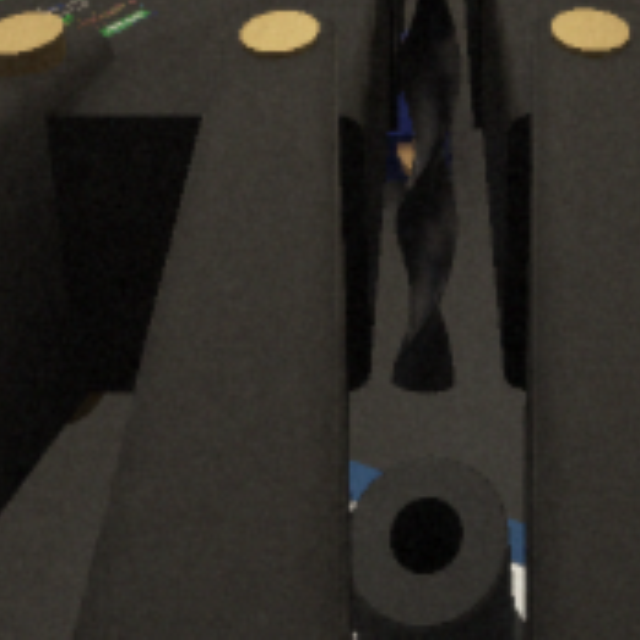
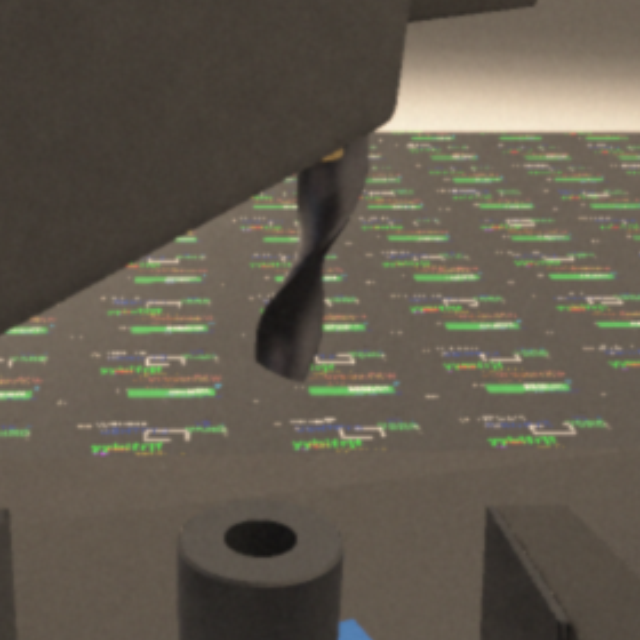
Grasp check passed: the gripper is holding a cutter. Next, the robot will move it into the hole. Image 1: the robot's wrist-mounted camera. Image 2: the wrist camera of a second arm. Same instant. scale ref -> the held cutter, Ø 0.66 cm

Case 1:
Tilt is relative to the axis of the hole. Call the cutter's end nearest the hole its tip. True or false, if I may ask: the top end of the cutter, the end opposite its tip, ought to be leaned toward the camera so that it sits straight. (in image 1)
True

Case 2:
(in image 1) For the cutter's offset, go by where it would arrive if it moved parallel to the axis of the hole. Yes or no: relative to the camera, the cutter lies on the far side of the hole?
Yes

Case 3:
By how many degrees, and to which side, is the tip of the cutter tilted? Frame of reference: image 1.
7° to the left

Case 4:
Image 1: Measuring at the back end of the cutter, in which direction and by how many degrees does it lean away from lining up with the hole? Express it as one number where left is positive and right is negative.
-7°

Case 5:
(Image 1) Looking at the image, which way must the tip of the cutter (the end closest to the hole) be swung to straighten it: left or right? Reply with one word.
right

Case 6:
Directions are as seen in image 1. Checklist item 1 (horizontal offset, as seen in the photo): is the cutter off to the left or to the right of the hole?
Right

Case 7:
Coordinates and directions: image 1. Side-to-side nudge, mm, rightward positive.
-1 mm

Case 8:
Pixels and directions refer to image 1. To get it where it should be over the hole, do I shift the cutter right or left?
left
